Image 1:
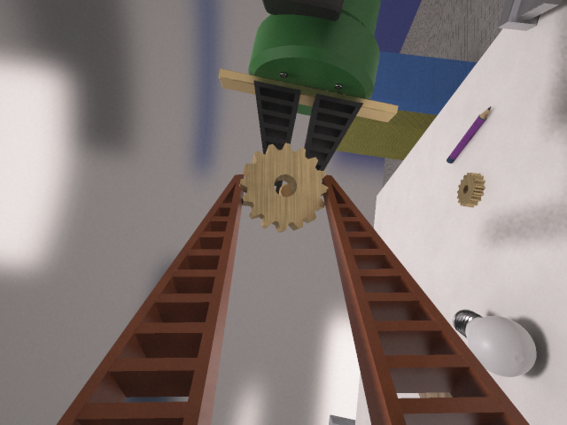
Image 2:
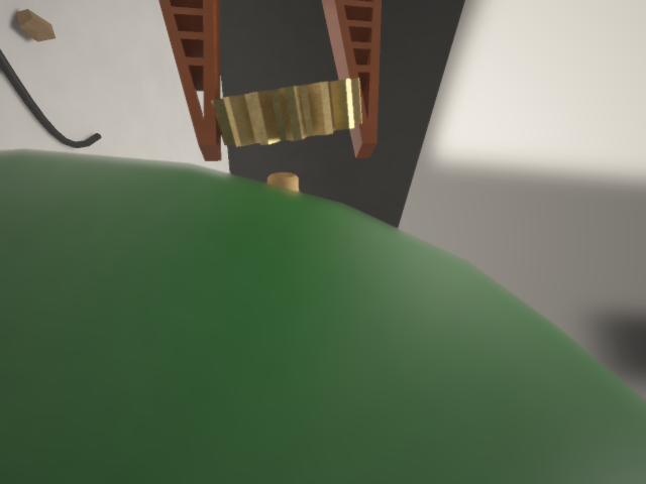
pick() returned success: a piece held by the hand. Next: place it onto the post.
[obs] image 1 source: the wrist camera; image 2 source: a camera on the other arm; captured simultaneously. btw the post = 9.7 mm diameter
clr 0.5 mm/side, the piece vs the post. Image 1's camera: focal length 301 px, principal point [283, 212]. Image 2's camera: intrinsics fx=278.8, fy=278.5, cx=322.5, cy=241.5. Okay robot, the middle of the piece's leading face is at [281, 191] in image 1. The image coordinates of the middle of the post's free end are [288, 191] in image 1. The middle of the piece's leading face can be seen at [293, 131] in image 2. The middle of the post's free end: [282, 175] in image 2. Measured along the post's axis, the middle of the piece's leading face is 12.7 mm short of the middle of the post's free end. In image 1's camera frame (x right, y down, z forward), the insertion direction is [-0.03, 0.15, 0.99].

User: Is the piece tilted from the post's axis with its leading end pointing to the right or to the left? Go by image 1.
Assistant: Left
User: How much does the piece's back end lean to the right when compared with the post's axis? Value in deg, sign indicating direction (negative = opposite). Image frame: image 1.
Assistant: 9
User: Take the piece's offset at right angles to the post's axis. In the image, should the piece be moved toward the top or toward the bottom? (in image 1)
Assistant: Top
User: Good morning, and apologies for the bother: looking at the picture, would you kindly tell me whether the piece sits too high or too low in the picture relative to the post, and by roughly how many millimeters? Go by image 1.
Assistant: Too low, by 2.5 mm
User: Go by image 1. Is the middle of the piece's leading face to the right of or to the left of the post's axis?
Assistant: Left
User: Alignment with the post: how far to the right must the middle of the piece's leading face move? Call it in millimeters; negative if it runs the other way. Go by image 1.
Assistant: 3.9
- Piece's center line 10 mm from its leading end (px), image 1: [285, 186]
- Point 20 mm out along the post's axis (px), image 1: [289, 182]
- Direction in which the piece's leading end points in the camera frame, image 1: [-0.18, 0.15, 0.97]
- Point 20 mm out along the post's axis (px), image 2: [279, 104]
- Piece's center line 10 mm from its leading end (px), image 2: [286, 94]
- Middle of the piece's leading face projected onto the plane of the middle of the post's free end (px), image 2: [294, 173]
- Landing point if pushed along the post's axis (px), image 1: [280, 196]
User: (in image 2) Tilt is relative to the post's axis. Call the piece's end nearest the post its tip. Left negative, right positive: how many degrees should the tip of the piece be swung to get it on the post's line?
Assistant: -9°
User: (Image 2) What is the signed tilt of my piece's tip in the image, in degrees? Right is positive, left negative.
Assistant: 9°
